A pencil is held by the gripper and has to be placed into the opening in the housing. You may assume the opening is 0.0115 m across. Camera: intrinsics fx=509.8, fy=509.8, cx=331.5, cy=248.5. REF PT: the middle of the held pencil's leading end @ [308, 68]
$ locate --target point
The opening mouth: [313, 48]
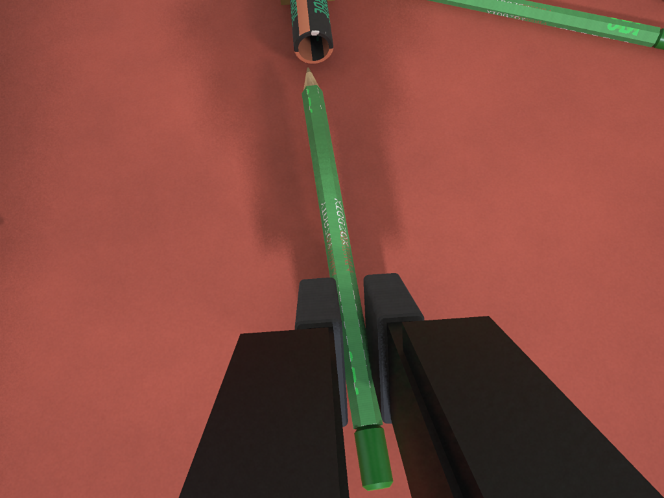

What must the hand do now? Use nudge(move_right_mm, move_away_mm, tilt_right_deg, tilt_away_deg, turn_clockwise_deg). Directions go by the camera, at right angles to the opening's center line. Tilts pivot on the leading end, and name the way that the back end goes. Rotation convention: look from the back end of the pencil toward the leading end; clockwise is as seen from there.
nudge(2.8, 1.5, -3, -1, 0)
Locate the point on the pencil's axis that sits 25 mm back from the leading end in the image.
[316, 121]
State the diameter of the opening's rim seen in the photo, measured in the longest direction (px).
31
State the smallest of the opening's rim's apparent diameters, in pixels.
26
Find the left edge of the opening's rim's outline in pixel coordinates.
[298, 50]
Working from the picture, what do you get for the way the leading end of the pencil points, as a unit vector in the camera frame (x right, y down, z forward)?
[-0.14, -0.87, 0.47]
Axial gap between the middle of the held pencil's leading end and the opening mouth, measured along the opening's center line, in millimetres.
11.7 mm
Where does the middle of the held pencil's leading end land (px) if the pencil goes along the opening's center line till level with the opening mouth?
[305, 45]
